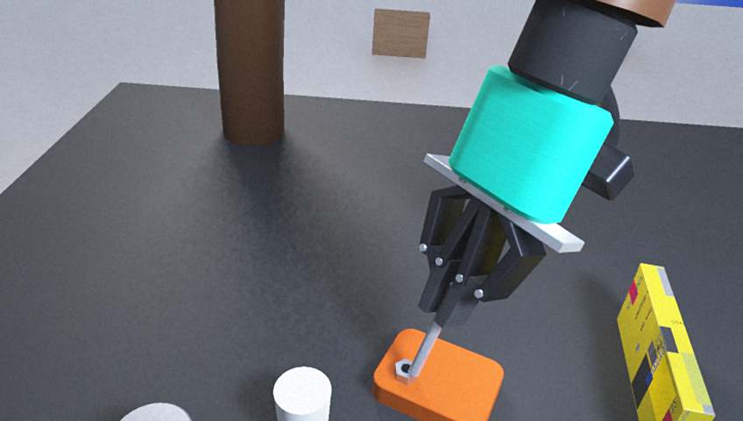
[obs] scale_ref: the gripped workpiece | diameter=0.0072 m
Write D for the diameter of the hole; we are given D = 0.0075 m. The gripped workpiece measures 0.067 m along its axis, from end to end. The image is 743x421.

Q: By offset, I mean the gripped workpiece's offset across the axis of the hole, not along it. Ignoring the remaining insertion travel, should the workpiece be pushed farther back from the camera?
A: Yes.
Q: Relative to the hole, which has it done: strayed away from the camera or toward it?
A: toward
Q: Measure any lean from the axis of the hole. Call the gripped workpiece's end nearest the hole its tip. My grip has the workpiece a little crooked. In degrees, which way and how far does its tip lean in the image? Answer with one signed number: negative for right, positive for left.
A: 15°
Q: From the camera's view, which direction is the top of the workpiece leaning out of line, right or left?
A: Right
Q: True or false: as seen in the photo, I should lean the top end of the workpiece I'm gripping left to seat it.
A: True
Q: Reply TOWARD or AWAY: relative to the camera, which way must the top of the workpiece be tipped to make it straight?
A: TOWARD
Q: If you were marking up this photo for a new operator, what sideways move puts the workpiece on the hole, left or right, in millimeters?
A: Left, 4.8 mm
